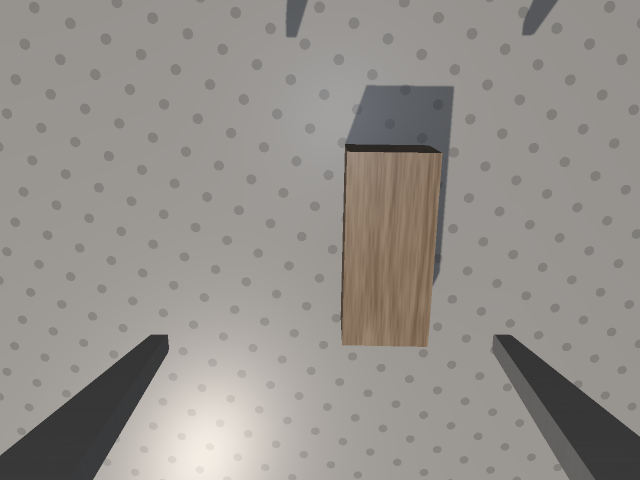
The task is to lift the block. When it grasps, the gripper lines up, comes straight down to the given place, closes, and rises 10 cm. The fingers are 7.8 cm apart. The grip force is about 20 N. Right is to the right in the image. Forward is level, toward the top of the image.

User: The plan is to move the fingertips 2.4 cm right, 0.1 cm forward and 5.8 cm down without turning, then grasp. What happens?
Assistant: The fingers miss it, and close on air.
